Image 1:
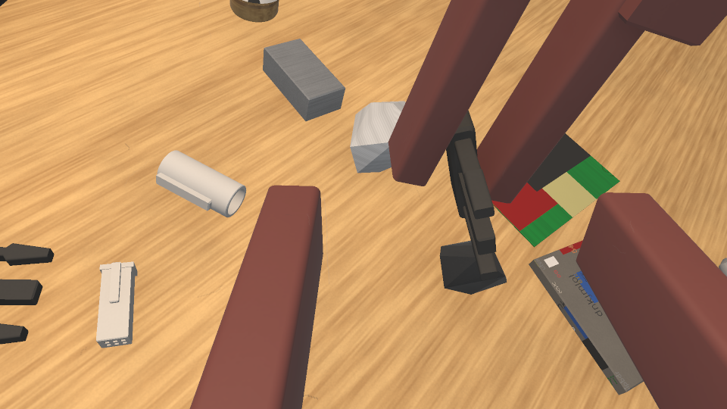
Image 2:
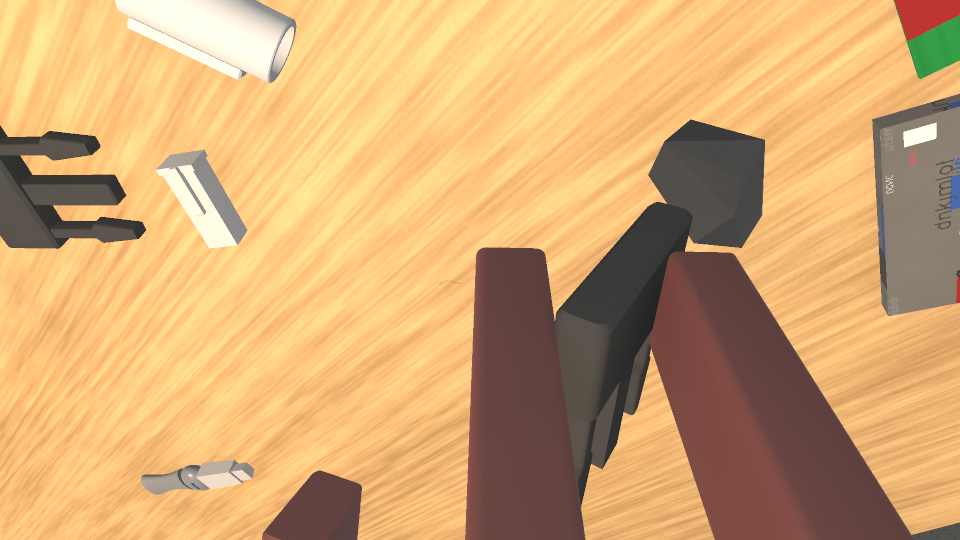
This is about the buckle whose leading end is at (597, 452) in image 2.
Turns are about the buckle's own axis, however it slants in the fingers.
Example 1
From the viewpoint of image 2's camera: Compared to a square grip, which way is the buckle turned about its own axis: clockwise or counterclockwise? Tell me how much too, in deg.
clockwise, 31°
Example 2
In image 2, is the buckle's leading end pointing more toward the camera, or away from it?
away
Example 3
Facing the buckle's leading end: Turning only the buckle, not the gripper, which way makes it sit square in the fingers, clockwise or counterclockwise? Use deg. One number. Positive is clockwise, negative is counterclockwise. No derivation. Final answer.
31
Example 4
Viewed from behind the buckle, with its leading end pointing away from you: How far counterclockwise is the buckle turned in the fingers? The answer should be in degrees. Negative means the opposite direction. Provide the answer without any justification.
-31
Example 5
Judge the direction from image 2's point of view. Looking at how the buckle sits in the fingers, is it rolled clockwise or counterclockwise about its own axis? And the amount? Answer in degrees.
clockwise, 31°
